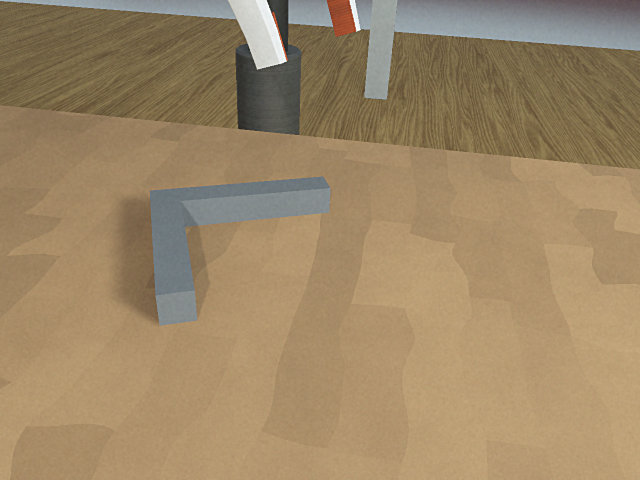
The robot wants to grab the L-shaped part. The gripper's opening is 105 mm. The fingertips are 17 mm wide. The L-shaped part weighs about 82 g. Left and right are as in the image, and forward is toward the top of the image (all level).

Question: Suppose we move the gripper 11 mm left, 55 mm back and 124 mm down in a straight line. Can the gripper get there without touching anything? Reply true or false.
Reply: false
